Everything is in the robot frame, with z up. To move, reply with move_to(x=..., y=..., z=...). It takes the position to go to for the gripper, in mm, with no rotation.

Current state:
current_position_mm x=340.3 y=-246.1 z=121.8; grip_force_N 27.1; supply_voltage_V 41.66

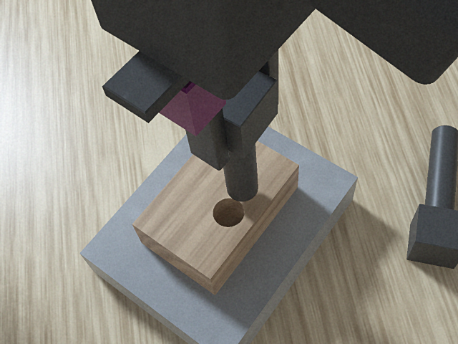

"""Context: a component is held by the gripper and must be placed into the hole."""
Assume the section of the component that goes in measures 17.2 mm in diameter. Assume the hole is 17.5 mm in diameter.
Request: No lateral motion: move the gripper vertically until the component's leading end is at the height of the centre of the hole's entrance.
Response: move_to(x=340.3, y=-246.1, z=115.0)
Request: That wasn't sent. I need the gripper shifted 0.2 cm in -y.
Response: move_to(x=340.3, y=-248.1, z=121.8)
